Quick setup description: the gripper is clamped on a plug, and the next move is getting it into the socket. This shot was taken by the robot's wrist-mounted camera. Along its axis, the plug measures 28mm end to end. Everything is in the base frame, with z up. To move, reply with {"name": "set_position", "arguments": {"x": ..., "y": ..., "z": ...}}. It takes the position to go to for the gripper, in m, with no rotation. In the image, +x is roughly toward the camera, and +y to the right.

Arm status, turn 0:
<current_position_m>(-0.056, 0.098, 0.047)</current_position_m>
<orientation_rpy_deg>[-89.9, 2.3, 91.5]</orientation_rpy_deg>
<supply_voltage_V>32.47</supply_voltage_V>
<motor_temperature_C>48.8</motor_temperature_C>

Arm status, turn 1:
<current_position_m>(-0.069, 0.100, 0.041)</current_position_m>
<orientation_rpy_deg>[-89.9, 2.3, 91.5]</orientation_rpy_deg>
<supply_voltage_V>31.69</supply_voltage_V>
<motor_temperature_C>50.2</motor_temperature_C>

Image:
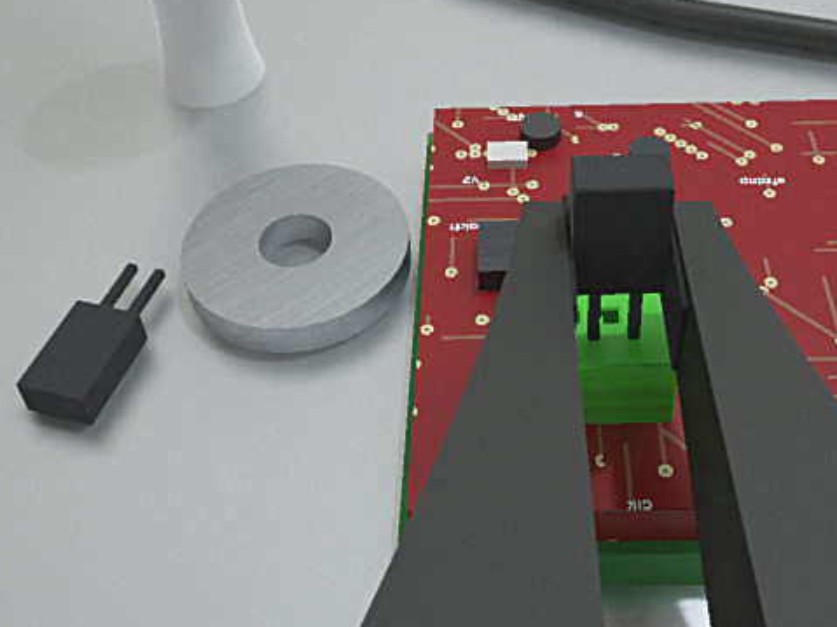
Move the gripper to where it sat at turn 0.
{"name": "set_position", "arguments": {"x": -0.056, "y": 0.098, "z": 0.047}}
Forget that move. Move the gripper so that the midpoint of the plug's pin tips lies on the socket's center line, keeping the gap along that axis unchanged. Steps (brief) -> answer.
Now at (-0.069, 0.100, 0.041)
Move by (-0.003, -0.003, 0.000)
x: -0.069 - 0.003 = -0.072
y: 0.100 - 0.003 = 0.097
z: 0.041 + 0.000 = 0.041
So: {"name": "set_position", "arguments": {"x": -0.072, "y": 0.097, "z": 0.041}}
